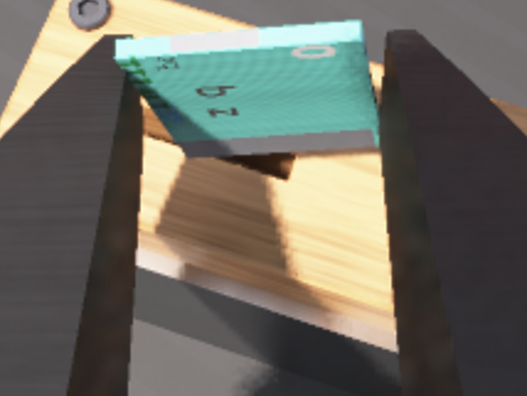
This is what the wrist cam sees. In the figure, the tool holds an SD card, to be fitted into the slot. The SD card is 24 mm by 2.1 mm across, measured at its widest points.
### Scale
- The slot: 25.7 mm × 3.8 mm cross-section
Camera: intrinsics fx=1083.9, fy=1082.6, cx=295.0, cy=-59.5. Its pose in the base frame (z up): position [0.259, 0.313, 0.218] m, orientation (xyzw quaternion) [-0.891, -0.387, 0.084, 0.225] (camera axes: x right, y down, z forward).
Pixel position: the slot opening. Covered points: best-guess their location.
[200, 138]
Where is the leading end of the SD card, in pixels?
[284, 144]
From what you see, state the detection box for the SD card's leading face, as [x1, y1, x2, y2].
[187, 129, 383, 159]
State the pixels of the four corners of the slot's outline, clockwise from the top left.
[115, 97], [296, 154], [288, 181], [105, 122]
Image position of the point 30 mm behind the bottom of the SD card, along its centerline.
[240, 47]
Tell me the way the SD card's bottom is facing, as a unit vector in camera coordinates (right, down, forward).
[0.13, 0.48, 0.87]
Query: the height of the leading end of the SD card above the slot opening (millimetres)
11.9 mm
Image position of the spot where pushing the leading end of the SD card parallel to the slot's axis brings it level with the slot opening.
[283, 171]
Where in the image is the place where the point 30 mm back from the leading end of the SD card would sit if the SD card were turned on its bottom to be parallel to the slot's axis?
[289, 52]
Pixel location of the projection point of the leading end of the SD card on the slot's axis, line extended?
[195, 109]
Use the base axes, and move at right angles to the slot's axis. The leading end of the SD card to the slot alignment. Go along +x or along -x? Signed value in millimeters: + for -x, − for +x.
10.8
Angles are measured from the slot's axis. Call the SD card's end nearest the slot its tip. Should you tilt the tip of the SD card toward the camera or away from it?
away
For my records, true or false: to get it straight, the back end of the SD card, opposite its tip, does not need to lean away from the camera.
True
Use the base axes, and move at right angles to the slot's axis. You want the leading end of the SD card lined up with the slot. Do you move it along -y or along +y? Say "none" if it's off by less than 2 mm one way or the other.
-y
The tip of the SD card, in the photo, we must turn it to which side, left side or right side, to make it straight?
left
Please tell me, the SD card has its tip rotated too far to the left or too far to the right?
Too far to the right.
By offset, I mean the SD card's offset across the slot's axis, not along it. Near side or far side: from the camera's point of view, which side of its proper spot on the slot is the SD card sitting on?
Near side
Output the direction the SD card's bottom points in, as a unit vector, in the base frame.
[0.12, 0.10, -0.99]
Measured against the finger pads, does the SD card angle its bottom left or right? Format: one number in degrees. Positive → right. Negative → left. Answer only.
9
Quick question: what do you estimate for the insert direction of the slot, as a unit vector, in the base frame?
[0.00, 0.00, -1.00]
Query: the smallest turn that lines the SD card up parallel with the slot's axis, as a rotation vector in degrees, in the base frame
[-6, 7, 0]
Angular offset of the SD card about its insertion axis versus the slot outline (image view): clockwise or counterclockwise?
counterclockwise
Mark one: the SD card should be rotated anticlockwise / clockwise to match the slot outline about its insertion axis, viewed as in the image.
clockwise
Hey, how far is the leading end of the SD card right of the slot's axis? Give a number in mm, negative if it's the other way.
10.6
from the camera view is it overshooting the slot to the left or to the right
to the right
